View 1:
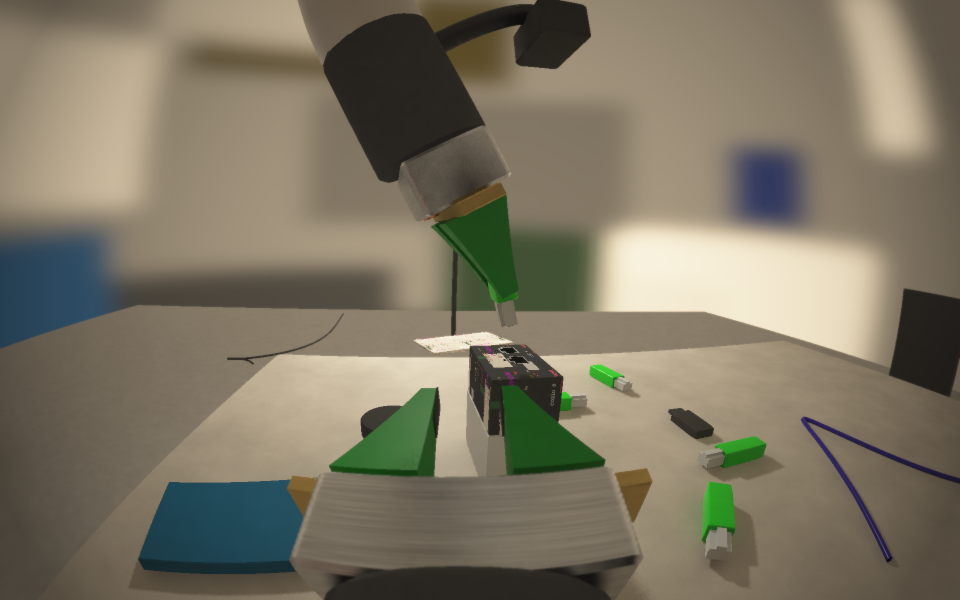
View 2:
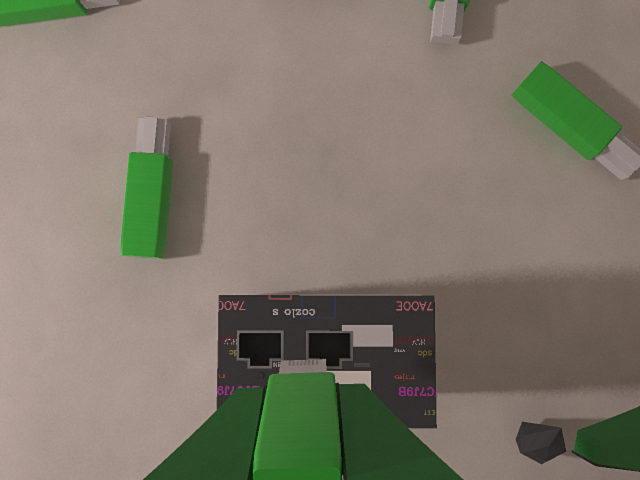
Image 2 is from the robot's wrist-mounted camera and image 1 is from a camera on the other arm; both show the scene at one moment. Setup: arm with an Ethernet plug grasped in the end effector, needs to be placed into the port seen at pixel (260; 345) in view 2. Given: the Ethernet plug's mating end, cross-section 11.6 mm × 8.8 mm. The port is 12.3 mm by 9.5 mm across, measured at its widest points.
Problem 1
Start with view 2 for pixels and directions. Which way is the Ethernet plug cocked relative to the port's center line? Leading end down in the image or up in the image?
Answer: up
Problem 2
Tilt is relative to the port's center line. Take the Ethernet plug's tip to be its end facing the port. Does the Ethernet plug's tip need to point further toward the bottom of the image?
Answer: Yes
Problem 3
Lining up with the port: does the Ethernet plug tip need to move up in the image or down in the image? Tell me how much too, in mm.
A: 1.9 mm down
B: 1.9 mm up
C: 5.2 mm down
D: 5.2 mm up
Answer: D
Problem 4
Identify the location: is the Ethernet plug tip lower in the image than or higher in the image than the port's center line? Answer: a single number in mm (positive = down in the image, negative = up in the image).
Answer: 5.2
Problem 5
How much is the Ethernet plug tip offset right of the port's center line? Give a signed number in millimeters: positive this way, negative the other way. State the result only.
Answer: 13.9
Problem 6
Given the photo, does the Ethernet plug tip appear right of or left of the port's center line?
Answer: right
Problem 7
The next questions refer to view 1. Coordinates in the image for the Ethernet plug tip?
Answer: (509, 323)
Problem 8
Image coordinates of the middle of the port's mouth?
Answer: (509, 350)
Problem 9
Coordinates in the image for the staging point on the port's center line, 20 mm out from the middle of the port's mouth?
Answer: (511, 318)
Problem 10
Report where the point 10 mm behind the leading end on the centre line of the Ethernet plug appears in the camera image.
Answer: (505, 307)
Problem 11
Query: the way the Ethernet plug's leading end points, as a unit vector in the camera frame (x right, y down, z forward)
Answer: [0.22, 0.95, 0.22]
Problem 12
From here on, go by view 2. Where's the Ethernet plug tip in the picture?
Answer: (303, 371)
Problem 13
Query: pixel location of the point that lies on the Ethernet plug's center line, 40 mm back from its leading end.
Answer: (300, 449)
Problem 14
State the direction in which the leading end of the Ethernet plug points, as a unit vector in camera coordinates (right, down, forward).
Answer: [-0.01, -0.17, 0.99]
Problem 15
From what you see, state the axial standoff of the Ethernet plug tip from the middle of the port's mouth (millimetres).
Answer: 20.1 mm
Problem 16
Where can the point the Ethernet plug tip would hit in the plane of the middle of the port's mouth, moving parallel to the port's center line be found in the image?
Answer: (307, 363)
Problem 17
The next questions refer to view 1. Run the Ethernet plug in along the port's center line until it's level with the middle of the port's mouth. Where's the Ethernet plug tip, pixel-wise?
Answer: (507, 356)
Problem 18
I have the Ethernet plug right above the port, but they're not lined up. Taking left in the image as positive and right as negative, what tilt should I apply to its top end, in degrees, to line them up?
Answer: -14°
